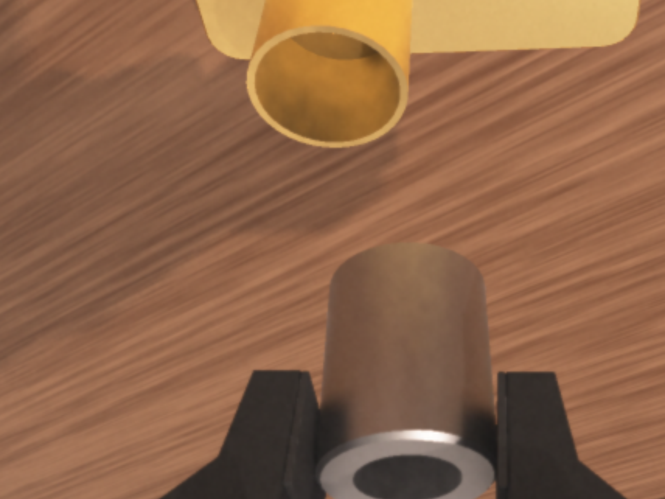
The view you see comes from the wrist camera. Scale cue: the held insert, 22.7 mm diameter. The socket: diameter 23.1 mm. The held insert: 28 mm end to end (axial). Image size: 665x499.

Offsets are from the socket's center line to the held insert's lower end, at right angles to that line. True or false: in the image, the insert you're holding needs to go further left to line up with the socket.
True
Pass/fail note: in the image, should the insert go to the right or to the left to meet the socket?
To the left
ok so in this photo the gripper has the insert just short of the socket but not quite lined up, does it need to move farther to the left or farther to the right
farther to the left
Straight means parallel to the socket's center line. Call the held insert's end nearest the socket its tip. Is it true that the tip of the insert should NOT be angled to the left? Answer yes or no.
yes
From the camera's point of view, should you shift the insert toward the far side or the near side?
The near side
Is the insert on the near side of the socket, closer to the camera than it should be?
No
